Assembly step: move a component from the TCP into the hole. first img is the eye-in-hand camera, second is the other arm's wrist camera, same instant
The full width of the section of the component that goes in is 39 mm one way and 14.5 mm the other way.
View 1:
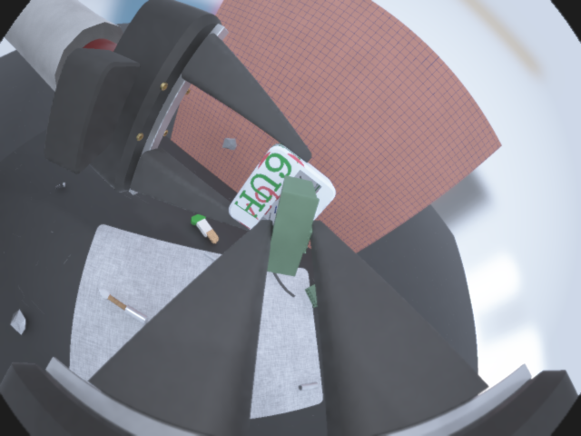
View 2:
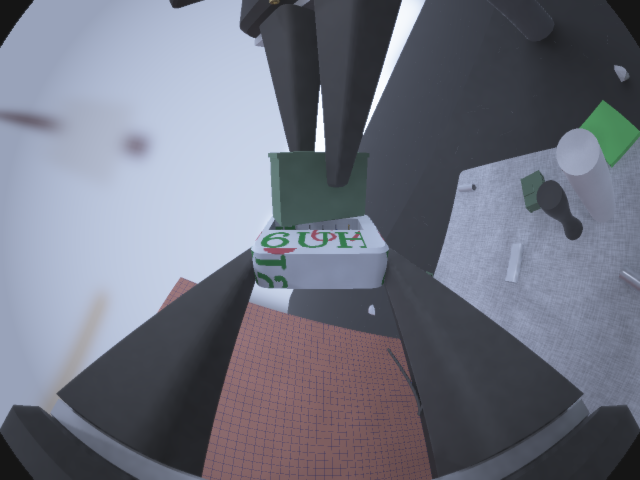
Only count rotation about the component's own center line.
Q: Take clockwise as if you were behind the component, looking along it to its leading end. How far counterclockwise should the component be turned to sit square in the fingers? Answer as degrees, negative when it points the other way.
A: 13

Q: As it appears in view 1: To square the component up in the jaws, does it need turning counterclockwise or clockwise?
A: Counterclockwise

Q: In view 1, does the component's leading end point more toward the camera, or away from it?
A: Away
